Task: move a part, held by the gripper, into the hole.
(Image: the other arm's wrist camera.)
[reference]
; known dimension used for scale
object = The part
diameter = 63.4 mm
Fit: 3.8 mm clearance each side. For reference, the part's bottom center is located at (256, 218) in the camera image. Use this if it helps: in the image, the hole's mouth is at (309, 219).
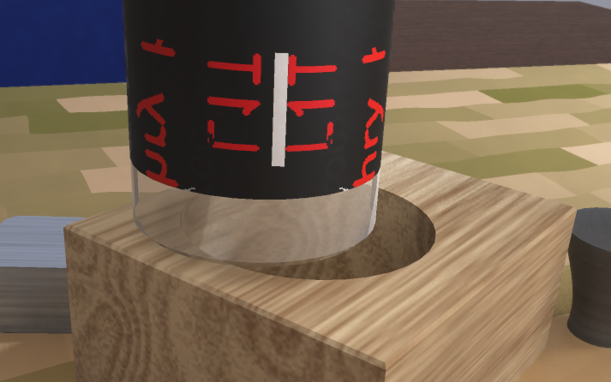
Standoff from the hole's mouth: 3.2 mm
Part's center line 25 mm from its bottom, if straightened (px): (259, 128)
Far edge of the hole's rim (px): (308, 175)
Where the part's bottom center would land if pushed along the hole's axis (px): (256, 229)
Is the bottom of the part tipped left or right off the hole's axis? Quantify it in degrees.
1° right
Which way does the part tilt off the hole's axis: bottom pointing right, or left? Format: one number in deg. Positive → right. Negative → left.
1
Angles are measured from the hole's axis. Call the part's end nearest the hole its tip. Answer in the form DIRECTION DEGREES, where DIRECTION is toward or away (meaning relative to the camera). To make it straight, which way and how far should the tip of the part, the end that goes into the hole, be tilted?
away 2
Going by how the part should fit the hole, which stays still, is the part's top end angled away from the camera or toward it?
The top end is angled 2 degrees away from the camera.
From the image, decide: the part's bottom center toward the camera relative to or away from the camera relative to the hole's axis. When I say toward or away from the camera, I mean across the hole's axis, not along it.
Toward
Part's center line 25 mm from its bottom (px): (258, 127)
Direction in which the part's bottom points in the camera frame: [-0.07, 0.91, 0.42]
